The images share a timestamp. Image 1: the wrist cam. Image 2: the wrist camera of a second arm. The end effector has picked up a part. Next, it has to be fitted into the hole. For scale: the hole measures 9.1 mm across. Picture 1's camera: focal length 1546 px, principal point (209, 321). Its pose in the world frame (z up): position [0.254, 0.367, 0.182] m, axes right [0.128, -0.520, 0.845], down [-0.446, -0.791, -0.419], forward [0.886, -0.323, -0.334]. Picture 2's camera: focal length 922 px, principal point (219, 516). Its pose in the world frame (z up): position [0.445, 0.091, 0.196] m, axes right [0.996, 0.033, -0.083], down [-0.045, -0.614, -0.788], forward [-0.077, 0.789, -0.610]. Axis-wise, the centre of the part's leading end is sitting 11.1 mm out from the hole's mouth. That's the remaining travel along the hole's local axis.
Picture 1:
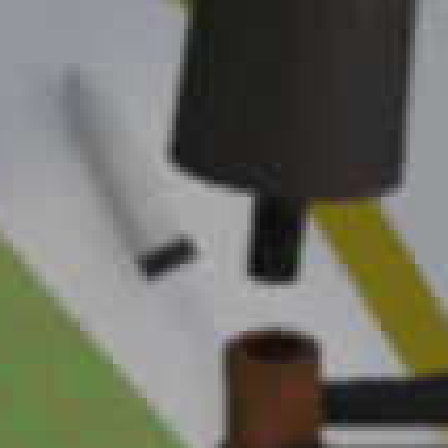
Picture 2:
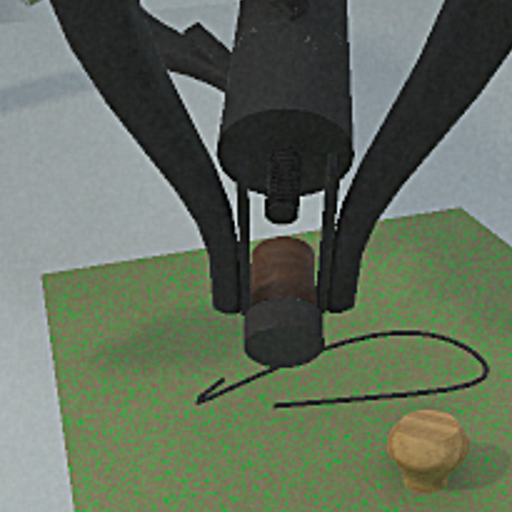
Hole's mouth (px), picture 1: (272, 347)
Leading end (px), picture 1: (272, 275)
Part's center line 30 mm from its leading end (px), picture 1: (297, 60)
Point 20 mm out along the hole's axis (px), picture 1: (272, 214)
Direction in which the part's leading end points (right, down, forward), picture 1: [-0.09, 0.92, 0.38]
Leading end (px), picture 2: (281, 216)
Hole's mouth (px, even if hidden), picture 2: (282, 255)
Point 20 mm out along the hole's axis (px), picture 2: (281, 184)
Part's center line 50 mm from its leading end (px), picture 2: (291, 35)
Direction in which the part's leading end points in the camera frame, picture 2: [-0.07, 0.96, -0.27]
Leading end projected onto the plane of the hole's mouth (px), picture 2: (282, 255)
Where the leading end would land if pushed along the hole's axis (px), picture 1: (272, 347)
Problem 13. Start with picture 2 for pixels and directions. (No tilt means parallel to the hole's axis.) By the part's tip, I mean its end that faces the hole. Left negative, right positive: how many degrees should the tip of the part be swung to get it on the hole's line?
3°
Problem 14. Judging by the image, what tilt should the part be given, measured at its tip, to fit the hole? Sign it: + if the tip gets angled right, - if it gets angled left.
3°
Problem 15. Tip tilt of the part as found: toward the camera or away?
As found, the tip is tilted 6° away from the camera.
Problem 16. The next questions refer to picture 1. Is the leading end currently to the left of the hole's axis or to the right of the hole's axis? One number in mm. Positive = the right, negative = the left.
-0.1
